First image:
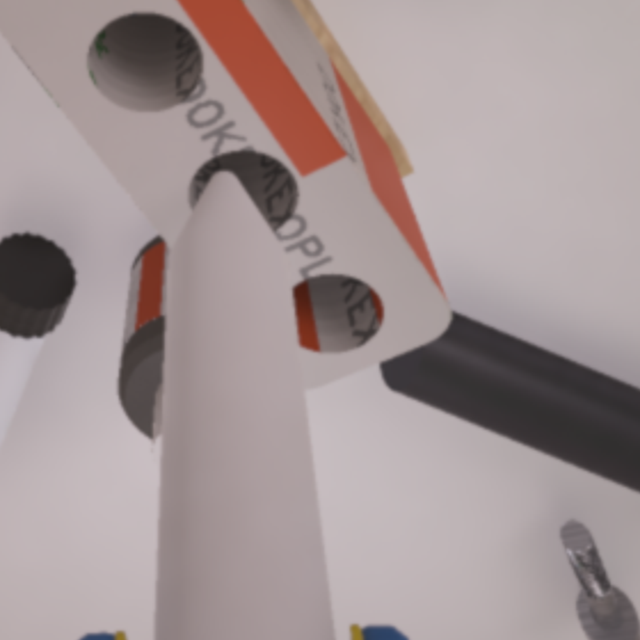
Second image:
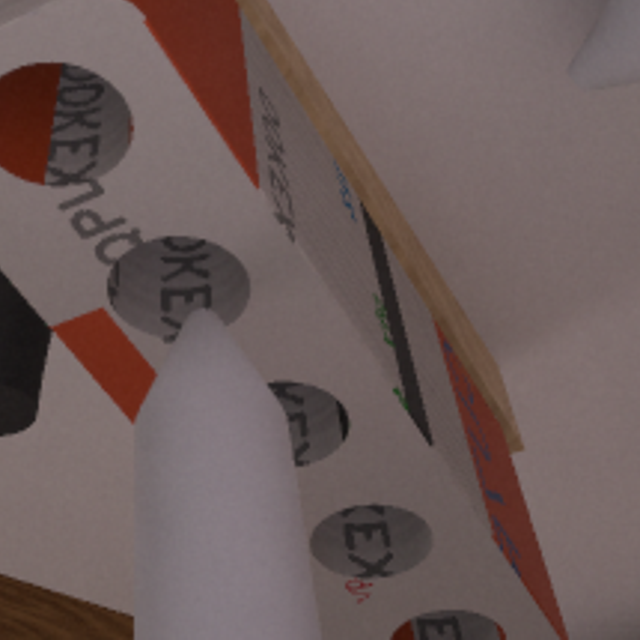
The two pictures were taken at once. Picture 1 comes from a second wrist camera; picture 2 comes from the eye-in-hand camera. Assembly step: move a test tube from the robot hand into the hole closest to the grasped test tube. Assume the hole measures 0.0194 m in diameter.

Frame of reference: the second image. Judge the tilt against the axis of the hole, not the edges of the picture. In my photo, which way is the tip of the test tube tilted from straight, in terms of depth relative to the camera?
Away from the camera
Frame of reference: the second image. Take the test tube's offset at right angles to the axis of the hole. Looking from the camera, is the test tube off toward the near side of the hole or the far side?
Far side
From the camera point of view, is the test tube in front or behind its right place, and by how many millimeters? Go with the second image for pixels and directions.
Behind, 5 mm
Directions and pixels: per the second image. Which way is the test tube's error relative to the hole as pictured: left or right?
Right
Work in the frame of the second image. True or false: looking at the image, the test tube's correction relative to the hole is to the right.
False
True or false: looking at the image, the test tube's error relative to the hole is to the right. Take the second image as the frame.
True
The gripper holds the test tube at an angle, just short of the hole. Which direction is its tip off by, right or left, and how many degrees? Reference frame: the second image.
Left, 2 degrees
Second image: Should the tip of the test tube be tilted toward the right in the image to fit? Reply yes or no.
yes
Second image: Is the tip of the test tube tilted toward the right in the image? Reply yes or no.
no
